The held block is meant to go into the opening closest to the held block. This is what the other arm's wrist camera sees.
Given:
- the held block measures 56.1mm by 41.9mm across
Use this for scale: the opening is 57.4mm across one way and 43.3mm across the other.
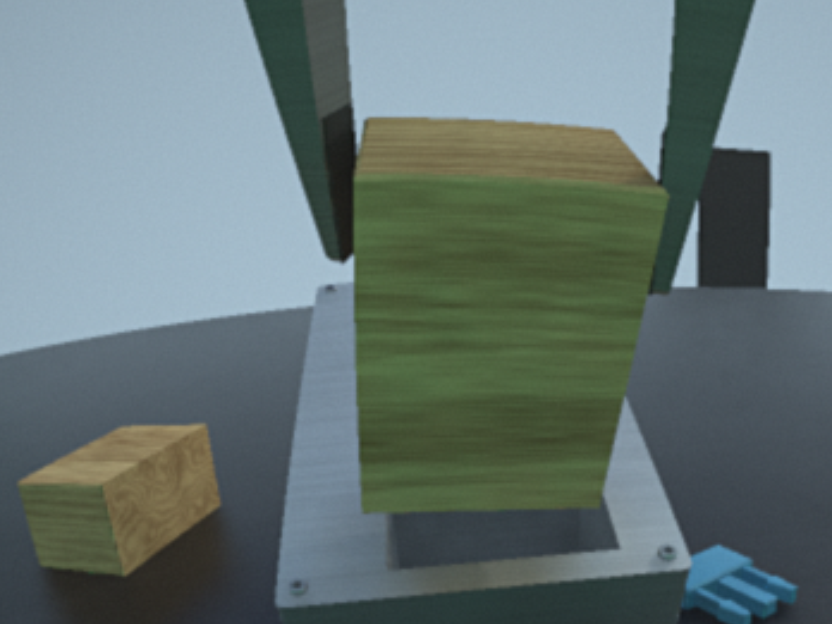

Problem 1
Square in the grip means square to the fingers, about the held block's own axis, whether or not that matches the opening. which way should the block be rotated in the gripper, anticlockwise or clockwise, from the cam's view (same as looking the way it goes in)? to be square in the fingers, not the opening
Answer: clockwise
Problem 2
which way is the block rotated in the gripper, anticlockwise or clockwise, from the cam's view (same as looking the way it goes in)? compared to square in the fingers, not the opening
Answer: anticlockwise
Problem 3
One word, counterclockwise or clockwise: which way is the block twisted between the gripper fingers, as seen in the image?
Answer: counterclockwise
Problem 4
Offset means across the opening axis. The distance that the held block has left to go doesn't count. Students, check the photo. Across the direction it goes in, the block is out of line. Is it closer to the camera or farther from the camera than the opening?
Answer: Farther
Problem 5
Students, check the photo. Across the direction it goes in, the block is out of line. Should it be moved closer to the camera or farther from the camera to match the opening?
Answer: Closer
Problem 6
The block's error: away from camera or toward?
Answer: Away from the camera.
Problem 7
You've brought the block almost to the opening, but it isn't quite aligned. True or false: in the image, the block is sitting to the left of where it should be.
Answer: True
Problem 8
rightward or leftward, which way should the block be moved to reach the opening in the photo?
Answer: rightward
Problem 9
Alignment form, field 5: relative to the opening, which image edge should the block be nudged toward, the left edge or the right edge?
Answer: Right edge
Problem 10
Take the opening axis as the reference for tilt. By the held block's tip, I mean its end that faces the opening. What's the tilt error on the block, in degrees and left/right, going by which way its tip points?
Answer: 5° left
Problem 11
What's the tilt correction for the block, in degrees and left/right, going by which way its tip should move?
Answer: 5° right
